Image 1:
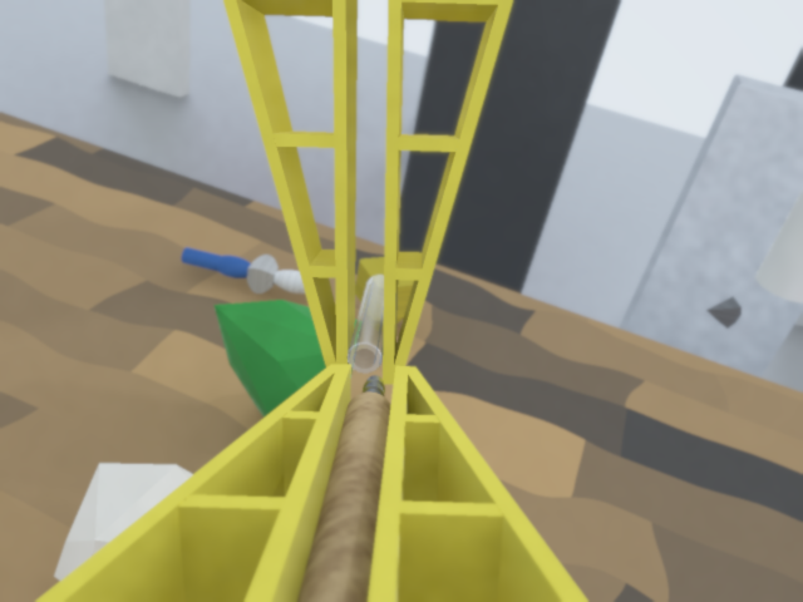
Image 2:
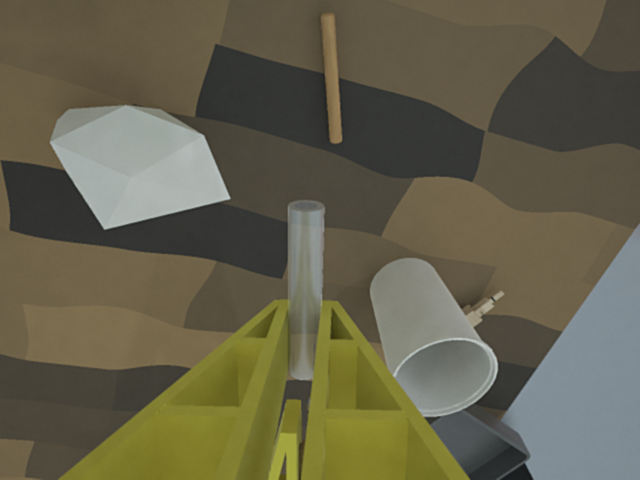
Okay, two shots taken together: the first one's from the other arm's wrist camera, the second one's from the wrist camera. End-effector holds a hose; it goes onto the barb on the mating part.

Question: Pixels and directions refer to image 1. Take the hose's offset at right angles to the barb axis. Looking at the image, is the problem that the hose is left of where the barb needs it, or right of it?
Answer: It's left of it.

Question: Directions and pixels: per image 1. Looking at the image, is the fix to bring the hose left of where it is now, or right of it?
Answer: The fix is to bring it right.

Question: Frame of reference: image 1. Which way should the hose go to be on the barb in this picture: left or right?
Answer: right

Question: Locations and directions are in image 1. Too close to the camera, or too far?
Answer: Too close.

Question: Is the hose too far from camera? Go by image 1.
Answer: No

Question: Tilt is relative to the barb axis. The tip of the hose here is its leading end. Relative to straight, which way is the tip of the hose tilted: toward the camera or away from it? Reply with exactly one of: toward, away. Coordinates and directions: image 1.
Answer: away

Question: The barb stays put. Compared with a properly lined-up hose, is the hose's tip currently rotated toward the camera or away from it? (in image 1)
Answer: The tip is rotated 7° away from the camera.
